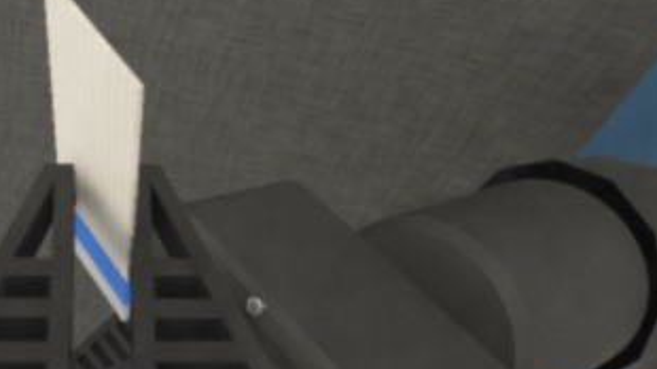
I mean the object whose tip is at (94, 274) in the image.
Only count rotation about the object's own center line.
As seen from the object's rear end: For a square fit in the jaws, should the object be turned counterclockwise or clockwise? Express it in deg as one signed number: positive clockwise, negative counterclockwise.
32
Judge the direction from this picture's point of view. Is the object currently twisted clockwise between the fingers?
no
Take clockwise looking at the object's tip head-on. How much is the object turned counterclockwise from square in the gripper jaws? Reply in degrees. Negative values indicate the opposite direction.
-32
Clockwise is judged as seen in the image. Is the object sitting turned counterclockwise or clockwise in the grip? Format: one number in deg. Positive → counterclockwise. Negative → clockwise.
32
